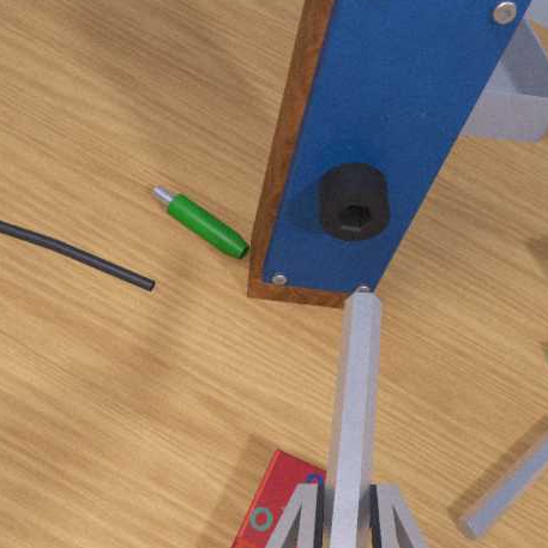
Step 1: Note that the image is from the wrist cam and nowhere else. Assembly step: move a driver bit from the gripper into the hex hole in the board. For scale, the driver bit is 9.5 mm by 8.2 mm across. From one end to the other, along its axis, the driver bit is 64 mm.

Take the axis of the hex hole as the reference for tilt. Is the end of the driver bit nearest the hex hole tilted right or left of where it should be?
right
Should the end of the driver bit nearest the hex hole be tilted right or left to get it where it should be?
left
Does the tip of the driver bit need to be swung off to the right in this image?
No.
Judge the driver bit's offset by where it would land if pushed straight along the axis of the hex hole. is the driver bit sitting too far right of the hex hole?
yes
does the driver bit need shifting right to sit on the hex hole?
no
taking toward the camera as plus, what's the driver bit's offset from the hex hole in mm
+3 mm
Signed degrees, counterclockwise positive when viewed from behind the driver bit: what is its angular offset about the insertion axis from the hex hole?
+16
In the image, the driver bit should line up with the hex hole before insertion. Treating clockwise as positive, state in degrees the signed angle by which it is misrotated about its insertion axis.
-16°
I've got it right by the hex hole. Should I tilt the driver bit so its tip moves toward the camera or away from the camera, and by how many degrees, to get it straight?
Tip toward the camera, 2°
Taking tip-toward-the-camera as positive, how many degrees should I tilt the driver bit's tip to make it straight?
2 degrees
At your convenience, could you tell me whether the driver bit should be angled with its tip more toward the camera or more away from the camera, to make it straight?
Toward
